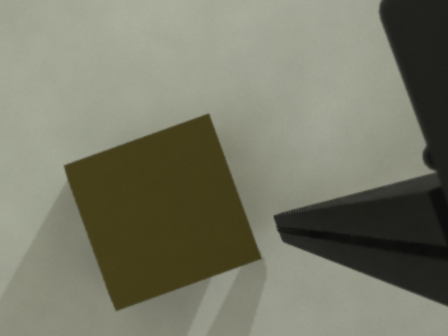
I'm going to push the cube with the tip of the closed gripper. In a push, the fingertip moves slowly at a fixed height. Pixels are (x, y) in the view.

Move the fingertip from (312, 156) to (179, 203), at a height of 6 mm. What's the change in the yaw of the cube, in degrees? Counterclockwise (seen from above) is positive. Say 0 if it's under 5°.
0

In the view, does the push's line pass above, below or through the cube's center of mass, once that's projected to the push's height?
Through it

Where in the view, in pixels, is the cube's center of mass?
(152, 214)

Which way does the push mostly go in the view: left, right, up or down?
left
